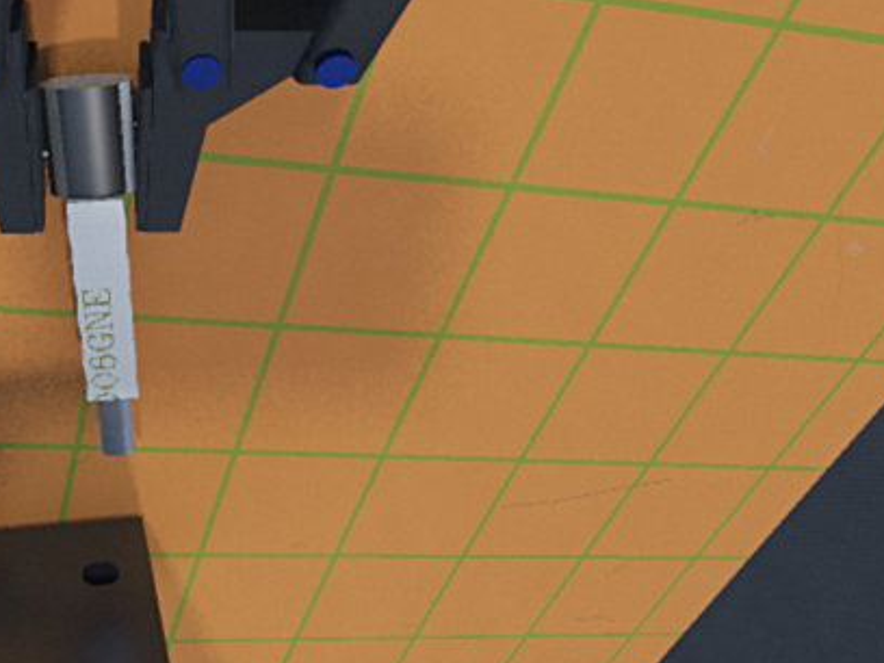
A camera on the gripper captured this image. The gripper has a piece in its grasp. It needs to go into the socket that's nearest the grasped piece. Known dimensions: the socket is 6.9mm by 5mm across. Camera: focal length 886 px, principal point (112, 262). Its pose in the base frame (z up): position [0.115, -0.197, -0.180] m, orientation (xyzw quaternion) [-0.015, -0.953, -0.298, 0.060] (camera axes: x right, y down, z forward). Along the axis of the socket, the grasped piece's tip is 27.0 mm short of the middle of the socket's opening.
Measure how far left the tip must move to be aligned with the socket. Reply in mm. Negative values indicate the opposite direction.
+3

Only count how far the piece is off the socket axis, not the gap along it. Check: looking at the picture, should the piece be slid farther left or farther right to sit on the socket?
Farther left

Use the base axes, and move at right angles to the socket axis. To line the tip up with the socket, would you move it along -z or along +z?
+z

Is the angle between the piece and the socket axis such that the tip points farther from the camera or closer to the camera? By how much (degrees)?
2 deg closer

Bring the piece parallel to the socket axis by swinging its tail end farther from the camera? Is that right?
No

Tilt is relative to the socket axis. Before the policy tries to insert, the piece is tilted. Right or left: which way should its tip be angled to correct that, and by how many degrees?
Left, 4 degrees

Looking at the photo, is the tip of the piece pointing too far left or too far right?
It's pointing too far right.

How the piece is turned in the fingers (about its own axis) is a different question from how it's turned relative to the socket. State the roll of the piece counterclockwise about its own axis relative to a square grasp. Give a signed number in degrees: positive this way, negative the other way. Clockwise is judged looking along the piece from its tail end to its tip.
0

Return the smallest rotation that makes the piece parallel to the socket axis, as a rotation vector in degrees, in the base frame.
[-3, 0, -4]

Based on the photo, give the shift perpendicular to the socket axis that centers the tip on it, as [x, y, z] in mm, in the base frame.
[3.6, 0.0, 4.9]

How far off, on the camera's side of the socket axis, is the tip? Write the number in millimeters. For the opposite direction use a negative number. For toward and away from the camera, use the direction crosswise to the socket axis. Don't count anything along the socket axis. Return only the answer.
-5

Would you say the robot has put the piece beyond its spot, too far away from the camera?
Yes

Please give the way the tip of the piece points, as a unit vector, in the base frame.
[-0.07, 1.00, 0.05]

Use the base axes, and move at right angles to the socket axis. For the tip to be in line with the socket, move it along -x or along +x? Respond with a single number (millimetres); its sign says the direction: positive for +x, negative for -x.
+4
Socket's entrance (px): (100, 573)
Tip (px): (118, 447)
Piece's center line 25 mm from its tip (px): (107, 329)
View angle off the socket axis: 36 deg
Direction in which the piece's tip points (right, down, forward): [0.07, 0.84, 0.53]
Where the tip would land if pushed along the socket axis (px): (116, 549)
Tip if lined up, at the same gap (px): (100, 471)
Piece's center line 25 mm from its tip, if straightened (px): (120, 333)
